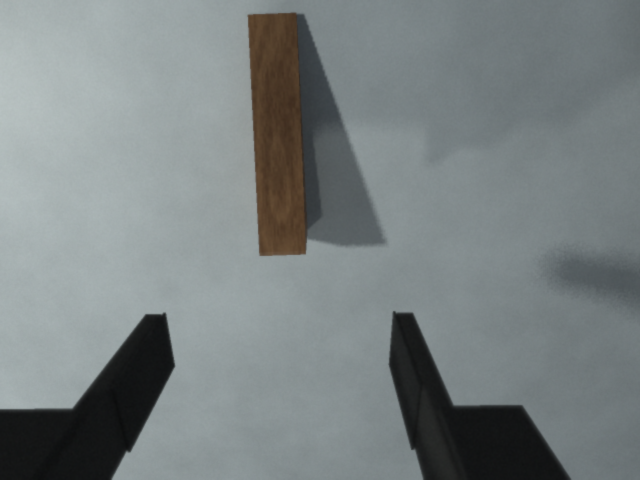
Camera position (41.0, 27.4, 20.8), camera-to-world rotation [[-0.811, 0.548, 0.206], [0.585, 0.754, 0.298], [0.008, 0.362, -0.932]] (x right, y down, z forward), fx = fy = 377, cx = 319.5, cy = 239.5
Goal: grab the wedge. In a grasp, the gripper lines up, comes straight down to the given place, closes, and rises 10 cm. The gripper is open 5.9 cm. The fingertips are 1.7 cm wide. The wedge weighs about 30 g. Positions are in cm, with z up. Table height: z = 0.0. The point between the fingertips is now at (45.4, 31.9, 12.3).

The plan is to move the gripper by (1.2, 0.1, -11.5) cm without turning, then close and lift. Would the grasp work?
Yes.

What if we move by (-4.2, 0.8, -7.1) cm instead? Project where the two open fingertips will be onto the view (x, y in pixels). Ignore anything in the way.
(315, 202) and (453, 201)

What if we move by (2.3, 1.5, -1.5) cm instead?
(168, 377) and (346, 376)
